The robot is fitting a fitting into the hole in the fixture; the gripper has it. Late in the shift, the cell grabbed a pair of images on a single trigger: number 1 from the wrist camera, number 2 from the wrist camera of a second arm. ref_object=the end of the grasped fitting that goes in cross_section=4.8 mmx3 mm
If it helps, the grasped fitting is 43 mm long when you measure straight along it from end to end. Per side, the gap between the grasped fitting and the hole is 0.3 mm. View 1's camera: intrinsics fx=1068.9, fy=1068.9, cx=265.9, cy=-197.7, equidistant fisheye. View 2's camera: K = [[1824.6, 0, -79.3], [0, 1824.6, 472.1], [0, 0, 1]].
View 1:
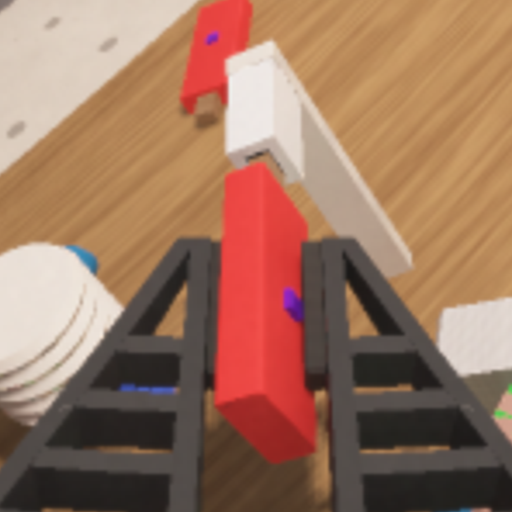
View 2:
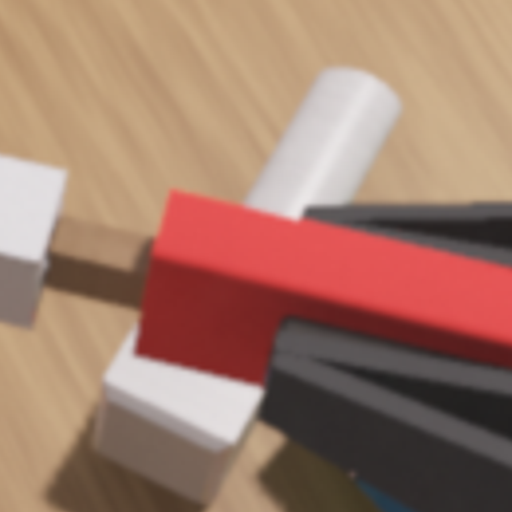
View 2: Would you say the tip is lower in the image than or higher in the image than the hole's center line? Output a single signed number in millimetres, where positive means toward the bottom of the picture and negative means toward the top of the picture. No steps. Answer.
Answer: 0
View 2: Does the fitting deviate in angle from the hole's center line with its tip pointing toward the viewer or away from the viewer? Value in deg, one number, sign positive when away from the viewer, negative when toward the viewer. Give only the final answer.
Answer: 0
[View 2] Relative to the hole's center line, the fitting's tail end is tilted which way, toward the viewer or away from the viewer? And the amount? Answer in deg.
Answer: 0°
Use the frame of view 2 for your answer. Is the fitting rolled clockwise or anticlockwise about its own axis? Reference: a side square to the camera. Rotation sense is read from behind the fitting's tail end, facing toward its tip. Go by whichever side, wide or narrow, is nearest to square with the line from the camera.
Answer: Clockwise
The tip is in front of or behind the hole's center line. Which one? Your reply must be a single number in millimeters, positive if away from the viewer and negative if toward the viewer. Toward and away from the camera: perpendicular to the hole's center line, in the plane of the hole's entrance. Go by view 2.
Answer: 0
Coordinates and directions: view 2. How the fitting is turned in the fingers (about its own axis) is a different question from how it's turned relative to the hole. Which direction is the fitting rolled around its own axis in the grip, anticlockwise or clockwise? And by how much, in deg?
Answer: Anticlockwise, 27°
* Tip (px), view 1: (267, 167)
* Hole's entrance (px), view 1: (265, 166)
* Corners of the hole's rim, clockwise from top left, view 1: (243, 158), (267, 148), (286, 174), (262, 183)
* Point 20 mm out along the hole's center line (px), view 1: (266, 275)
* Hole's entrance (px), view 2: (48, 253)
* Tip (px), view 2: (52, 251)
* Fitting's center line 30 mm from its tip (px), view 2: (496, 360)
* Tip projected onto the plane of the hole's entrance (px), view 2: (49, 250)
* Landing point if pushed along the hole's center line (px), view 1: (267, 166)
